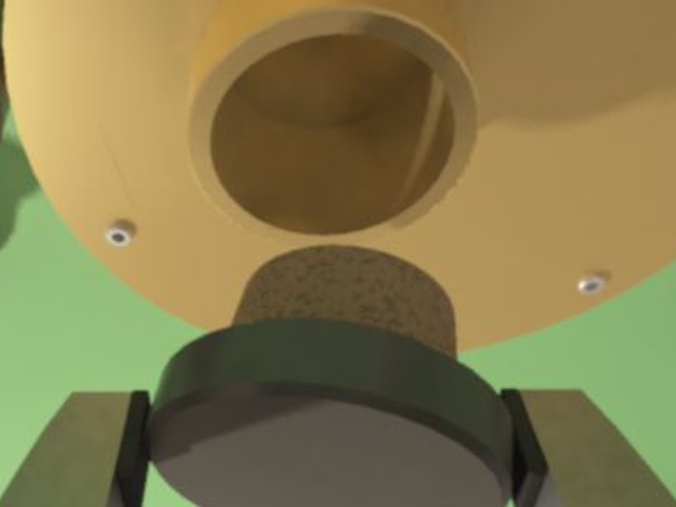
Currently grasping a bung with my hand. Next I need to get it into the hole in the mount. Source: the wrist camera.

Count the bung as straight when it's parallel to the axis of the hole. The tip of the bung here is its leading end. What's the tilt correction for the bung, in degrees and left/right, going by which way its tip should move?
10° left
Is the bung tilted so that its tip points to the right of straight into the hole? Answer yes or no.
yes
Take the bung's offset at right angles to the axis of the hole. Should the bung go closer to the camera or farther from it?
Closer
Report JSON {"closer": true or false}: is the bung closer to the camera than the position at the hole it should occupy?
{"closer": false}
